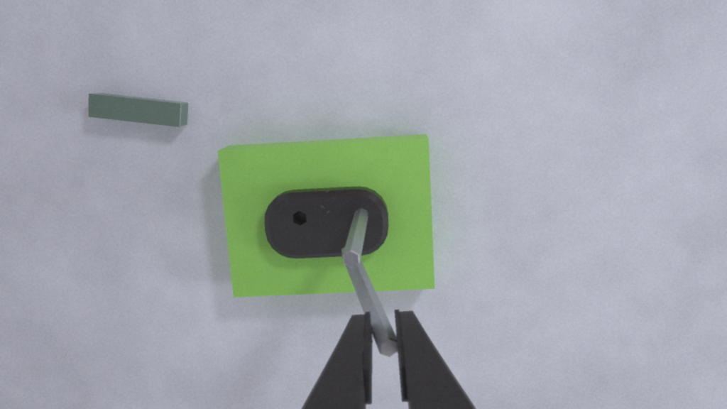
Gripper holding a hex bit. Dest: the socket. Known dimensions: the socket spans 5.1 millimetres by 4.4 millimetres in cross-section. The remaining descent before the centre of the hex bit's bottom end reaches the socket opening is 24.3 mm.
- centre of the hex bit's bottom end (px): (348, 251)
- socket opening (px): (299, 218)
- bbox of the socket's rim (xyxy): [292, 211, 306, 225]
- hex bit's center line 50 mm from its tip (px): (383, 334)
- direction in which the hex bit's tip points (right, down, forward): [-0.18, -0.29, 0.94]
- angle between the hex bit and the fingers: 13.0 degrees
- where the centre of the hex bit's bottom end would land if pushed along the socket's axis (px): (353, 231)
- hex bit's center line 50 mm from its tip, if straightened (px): (332, 315)
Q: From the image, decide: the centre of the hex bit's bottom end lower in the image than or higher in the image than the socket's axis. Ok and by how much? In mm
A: lower, 4.3 mm
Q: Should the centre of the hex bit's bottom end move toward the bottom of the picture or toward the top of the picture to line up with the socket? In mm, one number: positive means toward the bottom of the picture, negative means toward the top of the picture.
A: -4.3
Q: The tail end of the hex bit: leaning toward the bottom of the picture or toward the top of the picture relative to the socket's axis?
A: down
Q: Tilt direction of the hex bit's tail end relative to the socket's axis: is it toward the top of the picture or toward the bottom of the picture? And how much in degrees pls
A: down, 5.4 degrees
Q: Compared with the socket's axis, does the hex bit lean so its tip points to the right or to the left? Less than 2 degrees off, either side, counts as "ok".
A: left
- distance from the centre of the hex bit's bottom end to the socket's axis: 18.4 mm
